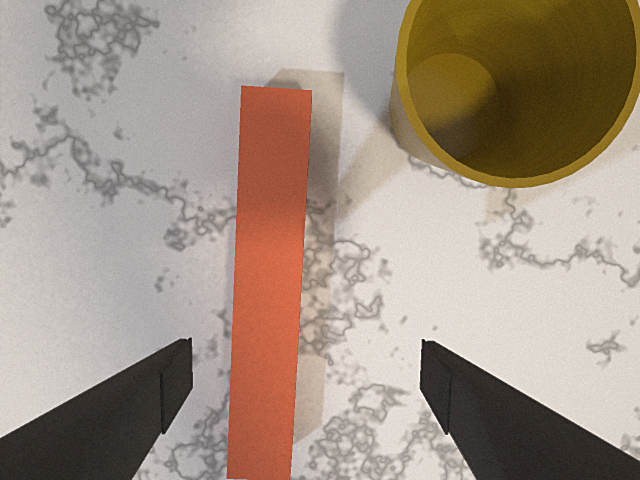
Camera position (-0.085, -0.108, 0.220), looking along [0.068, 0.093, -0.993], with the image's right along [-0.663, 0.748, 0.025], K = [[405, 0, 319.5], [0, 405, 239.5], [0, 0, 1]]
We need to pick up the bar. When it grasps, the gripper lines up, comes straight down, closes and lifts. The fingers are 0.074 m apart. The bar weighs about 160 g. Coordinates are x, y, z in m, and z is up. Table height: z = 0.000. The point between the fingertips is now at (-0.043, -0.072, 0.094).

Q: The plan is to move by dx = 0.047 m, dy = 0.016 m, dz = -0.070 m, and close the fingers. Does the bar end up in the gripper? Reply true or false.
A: true
